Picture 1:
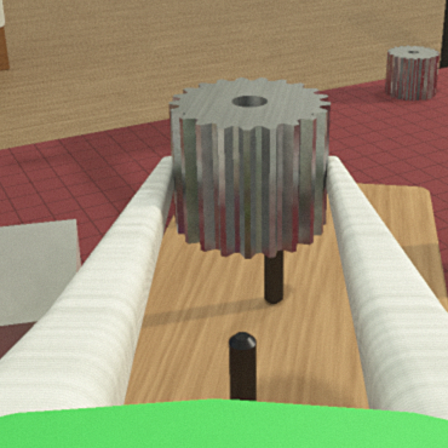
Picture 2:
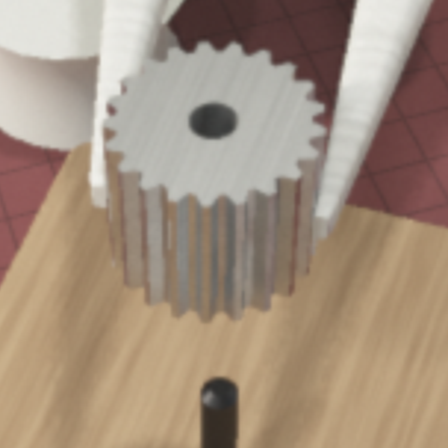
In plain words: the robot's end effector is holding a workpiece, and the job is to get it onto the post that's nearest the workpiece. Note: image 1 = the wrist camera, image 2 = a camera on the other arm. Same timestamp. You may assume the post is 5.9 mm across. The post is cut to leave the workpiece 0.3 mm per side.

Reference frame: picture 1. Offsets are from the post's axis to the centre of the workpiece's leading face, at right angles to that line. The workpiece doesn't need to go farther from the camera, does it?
Yes, it does.
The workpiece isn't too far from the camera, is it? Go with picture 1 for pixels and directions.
No, it isn't.
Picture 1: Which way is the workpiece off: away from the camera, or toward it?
toward
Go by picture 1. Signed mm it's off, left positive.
-2 mm
